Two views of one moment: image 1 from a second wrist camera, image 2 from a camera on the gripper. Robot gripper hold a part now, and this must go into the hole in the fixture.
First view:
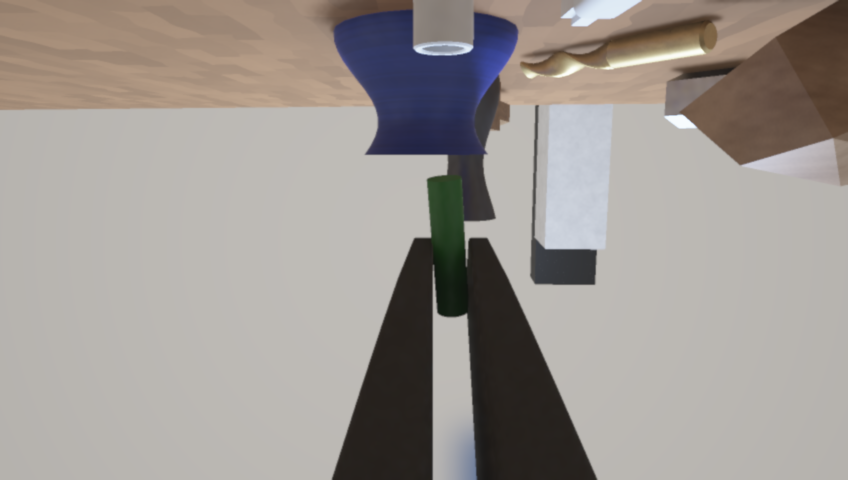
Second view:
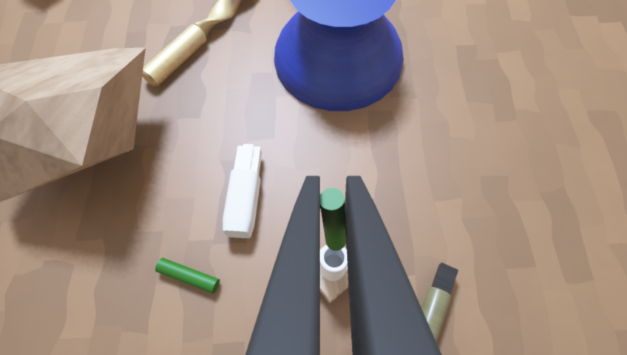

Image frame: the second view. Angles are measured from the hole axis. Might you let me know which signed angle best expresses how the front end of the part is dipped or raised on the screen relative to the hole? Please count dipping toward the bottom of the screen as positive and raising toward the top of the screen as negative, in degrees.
+8°

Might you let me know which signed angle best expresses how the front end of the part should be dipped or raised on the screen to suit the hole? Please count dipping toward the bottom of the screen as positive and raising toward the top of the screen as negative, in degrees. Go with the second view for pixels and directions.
-8°

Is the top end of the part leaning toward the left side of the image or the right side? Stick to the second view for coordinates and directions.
Left side

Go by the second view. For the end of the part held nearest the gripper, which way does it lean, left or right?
left
